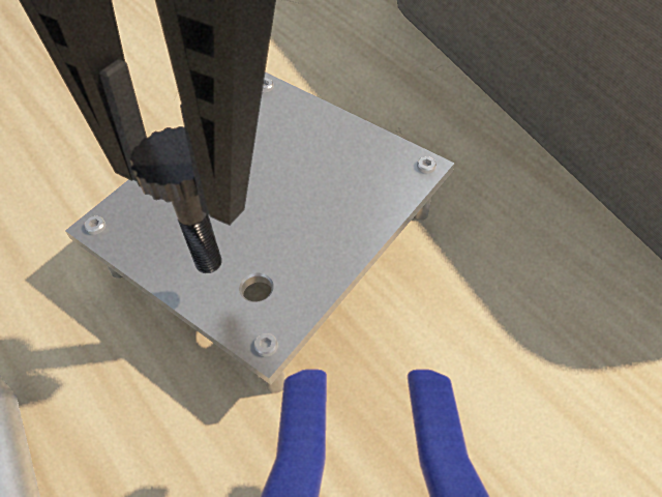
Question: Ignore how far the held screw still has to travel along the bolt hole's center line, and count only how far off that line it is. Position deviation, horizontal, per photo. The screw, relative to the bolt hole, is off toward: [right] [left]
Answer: Left
